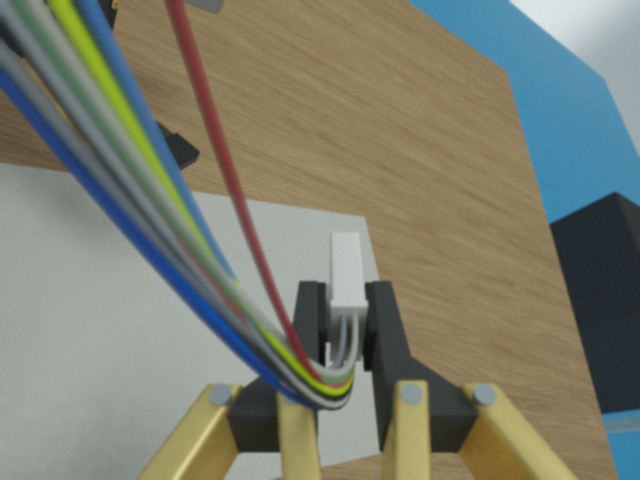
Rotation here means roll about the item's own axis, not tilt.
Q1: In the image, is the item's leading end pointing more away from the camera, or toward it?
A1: Away
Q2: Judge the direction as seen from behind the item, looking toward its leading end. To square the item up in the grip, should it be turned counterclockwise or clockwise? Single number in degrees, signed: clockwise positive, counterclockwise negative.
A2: 0
